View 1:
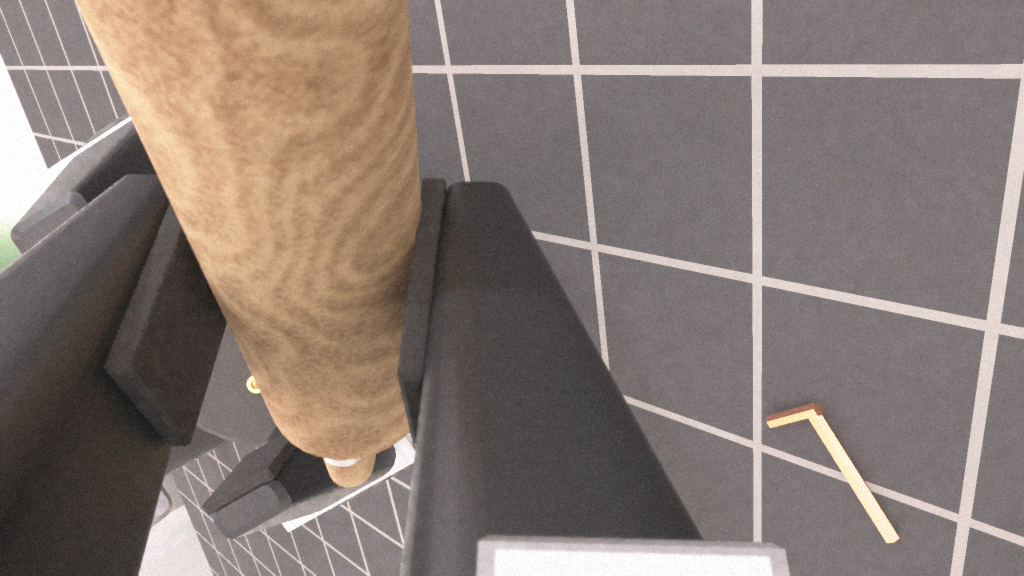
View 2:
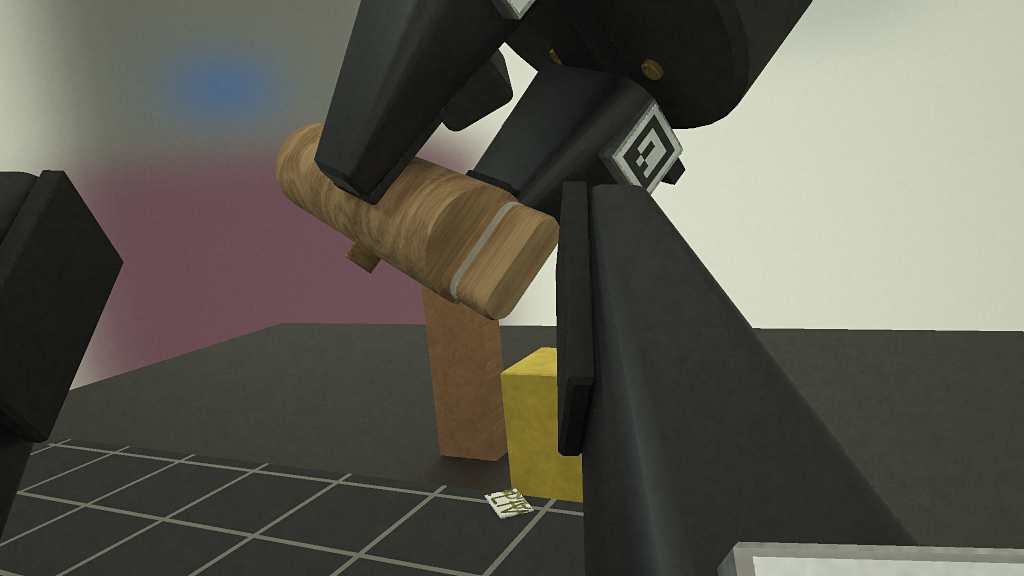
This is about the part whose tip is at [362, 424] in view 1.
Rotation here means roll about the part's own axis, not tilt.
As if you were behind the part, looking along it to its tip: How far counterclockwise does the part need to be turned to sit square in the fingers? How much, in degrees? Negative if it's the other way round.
4.2
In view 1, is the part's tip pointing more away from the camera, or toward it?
Away
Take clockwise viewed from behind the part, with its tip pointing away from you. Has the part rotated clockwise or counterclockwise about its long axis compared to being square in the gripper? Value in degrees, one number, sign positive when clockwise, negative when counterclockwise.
4.2
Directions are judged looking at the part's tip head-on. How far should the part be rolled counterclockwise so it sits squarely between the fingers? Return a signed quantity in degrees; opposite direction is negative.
-4.2
